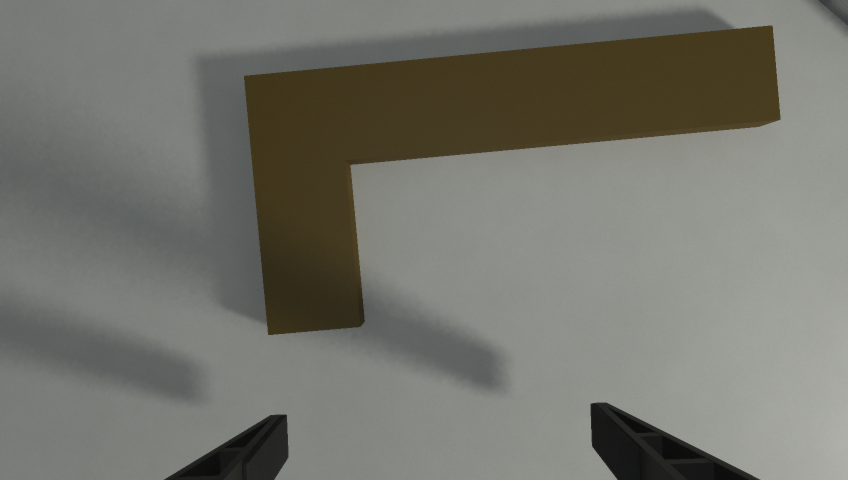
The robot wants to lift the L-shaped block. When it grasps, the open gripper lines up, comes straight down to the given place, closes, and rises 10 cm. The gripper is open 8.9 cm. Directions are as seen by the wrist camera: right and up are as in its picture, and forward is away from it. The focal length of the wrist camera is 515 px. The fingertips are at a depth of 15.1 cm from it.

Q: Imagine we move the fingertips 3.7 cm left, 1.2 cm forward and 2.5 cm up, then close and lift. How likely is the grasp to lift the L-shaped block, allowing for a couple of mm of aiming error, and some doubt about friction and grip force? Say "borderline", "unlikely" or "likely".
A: borderline
